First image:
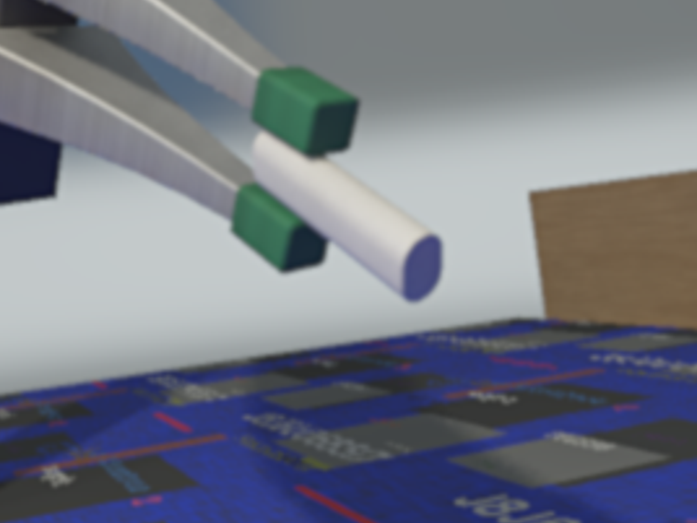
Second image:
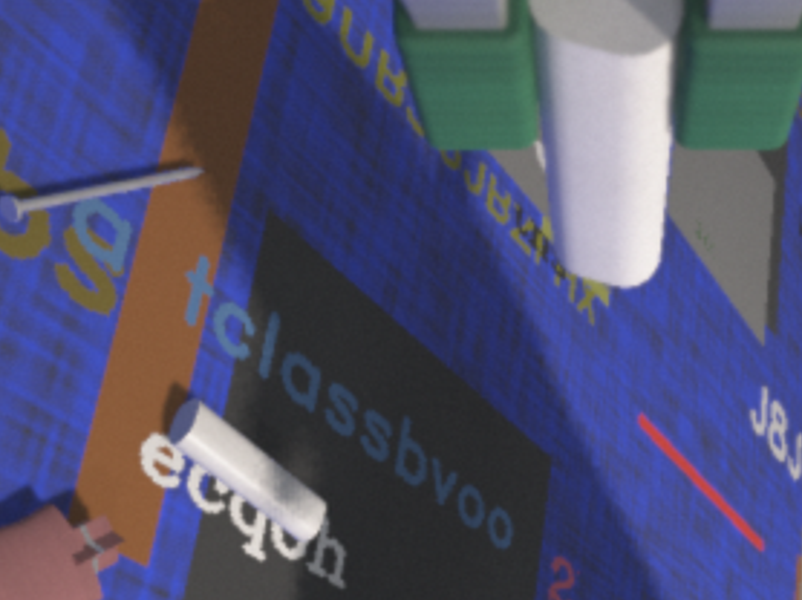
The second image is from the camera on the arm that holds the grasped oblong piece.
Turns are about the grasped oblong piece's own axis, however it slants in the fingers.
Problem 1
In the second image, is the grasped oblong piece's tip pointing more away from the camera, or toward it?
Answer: Away
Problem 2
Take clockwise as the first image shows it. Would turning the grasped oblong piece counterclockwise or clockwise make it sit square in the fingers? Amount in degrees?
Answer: 16° clockwise
